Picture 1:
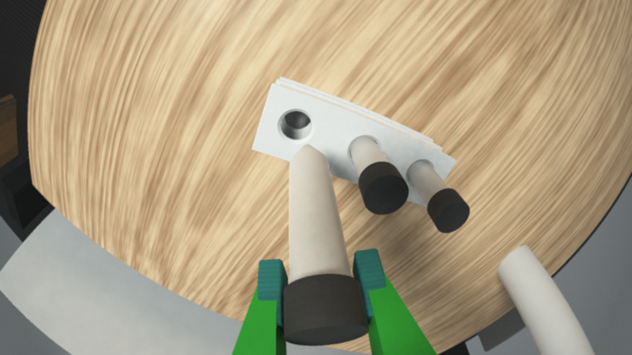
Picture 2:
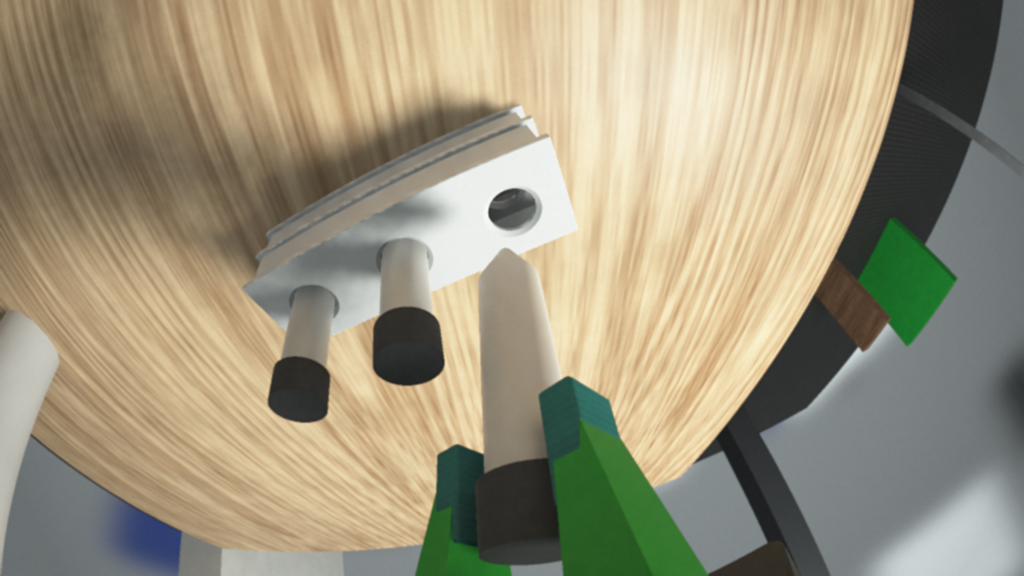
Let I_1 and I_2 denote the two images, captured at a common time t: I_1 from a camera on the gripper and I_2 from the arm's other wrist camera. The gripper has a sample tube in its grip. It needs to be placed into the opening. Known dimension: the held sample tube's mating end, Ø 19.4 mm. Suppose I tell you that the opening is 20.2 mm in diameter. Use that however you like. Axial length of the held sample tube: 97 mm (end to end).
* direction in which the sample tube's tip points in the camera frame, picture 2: [-0.08, -0.62, 0.78]
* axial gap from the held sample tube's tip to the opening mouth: 24 mm
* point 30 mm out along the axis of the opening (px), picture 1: (293, 144)
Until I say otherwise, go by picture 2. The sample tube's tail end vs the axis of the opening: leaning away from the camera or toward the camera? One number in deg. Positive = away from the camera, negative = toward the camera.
-7
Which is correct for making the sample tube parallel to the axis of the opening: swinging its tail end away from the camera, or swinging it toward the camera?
away
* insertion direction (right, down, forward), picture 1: [-0.02, -0.49, 0.87]
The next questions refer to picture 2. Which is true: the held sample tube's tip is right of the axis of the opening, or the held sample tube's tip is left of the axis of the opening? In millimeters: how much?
left, 8 mm
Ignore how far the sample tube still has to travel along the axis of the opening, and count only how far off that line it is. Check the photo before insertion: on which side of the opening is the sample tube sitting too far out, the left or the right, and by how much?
The left, 8 mm
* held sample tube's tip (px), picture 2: (505, 253)
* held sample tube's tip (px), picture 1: (307, 147)
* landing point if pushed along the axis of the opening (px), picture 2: (492, 217)
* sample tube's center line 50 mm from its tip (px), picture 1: (313, 214)
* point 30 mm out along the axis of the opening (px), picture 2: (533, 257)
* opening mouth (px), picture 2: (513, 212)
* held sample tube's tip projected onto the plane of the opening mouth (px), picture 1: (307, 133)
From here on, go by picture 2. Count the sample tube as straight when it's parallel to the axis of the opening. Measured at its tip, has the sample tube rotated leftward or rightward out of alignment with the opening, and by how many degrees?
Rightward, 6°
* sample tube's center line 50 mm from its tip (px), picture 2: (519, 363)
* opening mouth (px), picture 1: (296, 126)
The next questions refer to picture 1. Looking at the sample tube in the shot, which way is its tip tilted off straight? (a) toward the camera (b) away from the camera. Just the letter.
a
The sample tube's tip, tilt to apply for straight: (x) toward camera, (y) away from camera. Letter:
y
